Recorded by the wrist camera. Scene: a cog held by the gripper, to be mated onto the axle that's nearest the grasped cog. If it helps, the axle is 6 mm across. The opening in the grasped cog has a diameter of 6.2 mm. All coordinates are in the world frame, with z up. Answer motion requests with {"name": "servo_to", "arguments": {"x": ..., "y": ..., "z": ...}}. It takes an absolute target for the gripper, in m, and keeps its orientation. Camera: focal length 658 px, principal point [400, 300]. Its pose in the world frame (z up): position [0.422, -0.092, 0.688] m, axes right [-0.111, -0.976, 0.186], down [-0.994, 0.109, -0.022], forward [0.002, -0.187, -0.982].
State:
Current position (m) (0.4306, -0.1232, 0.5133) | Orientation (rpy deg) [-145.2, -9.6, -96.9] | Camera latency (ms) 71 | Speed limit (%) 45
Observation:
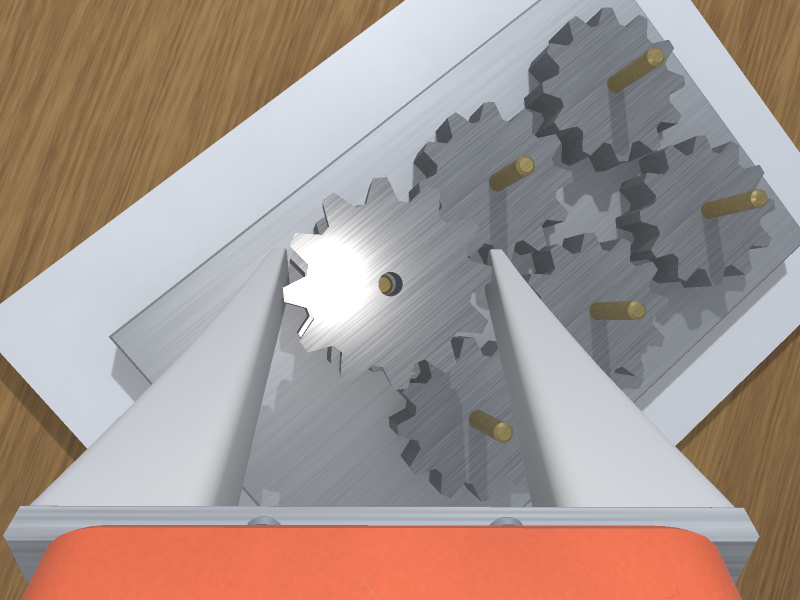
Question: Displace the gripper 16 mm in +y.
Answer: {"name": "servo_to", "arguments": {"x": 0.4306, "y": -0.1072, "z": 0.5133}}
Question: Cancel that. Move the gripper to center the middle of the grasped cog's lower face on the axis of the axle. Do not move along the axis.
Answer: {"name": "servo_to", "arguments": {"x": 0.4305, "y": -0.1232, "z": 0.5133}}
